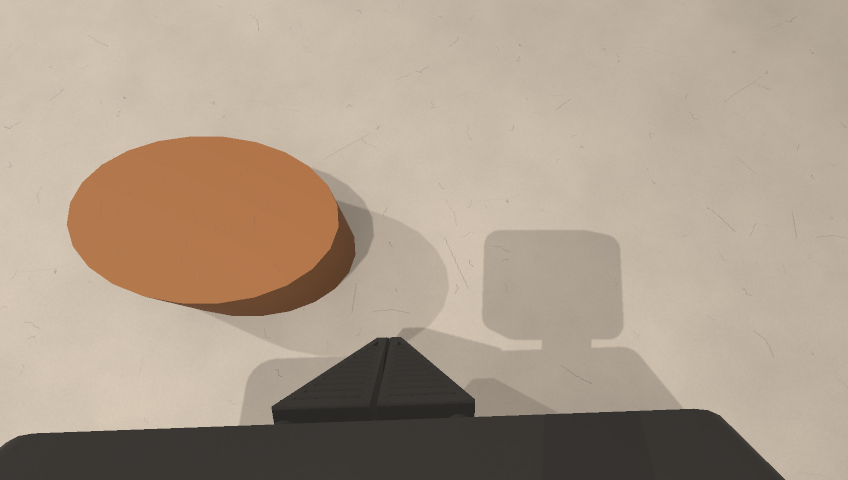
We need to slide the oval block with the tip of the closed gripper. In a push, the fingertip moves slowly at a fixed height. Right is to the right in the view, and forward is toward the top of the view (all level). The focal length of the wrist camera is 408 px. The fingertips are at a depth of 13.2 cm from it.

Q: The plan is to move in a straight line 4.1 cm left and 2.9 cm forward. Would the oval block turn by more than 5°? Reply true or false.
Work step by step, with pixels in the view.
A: The push goes from (389, 353) to (272, 264).
In the view, it goes mostly left.
The center of mass is at (228, 231). Projected to the push's height, it's at (215, 222).
The push's line passes through the center of mass.
Pushing left, through the center of mass, slides it with almost no turn.
Answer: false
